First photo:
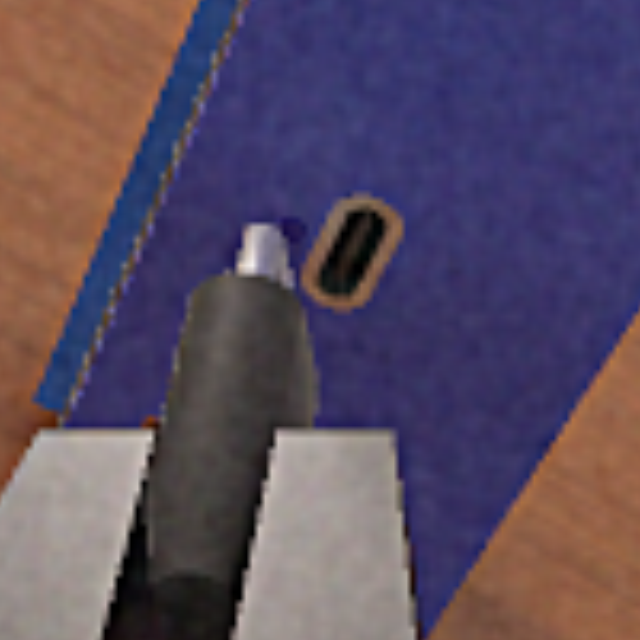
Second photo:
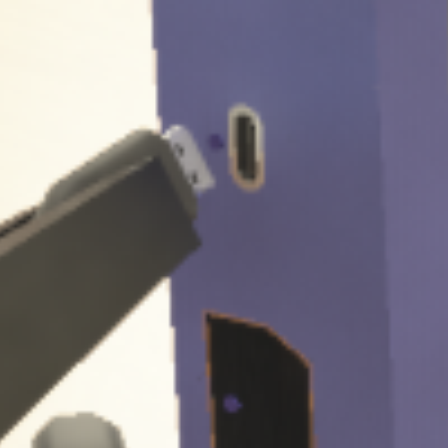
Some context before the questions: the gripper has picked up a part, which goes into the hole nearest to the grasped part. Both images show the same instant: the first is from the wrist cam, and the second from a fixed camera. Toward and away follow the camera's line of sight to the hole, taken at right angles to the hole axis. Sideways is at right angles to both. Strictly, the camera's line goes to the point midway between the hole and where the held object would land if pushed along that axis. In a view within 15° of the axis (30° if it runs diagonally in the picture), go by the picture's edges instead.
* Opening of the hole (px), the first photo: (351, 253)
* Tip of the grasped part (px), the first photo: (271, 269)
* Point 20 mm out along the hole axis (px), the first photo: (285, 458)
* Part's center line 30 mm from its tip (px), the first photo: (198, 617)
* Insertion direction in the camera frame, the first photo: [0.08, -0.70, 0.70]
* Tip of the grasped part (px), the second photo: (193, 156)
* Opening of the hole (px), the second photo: (246, 147)
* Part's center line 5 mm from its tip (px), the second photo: (171, 171)
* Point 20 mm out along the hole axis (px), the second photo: (143, 207)
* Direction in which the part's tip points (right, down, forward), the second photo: [0.59, -0.38, 0.71]
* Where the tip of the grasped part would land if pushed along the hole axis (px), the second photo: (214, 144)
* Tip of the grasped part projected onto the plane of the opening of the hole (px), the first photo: (285, 230)
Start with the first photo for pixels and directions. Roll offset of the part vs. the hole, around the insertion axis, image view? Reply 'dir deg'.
ccw 27
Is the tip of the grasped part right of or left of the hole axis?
Left
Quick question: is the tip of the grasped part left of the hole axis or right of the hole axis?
Left
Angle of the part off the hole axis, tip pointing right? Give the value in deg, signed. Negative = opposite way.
-5
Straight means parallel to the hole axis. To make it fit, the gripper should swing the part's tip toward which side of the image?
Right
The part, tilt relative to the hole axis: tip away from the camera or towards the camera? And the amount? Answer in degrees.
0°
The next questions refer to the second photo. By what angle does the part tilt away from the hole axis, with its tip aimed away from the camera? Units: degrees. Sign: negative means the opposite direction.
4
